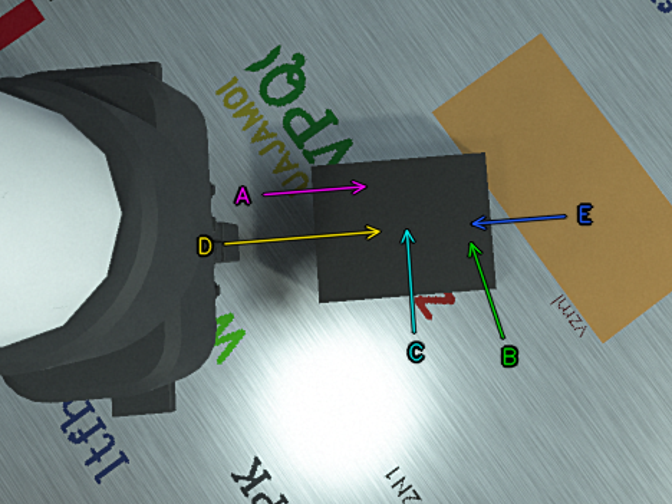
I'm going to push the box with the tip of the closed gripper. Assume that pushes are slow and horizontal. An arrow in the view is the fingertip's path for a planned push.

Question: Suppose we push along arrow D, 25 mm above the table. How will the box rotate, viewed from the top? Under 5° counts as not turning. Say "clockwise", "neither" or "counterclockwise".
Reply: neither
